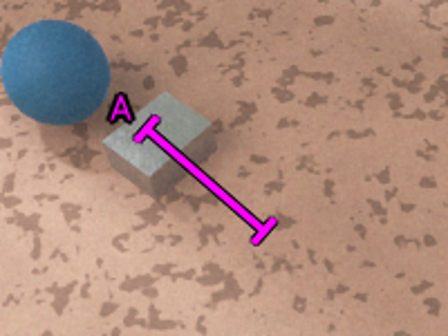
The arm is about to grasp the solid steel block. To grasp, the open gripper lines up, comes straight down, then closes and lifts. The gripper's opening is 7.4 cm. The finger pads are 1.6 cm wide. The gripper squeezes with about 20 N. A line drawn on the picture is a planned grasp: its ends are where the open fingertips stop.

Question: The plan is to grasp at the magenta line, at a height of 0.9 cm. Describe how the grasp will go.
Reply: A finger hits the solid steel block on the way in.
